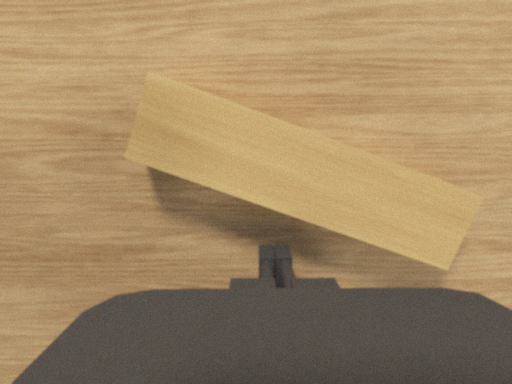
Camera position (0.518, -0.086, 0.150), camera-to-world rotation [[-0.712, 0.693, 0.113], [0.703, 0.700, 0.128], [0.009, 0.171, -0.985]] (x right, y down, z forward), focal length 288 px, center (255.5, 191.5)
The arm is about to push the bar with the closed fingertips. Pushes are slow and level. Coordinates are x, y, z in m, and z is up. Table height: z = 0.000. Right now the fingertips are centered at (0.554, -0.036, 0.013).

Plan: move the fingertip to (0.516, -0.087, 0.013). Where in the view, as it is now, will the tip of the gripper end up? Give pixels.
(254, 137)

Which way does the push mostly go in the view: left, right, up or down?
up

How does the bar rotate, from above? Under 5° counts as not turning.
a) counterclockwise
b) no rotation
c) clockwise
c

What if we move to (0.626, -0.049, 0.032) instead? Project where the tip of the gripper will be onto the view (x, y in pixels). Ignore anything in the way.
(144, 365)

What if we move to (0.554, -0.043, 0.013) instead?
(261, 254)

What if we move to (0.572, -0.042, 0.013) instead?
(240, 279)

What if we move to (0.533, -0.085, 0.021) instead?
(230, 167)
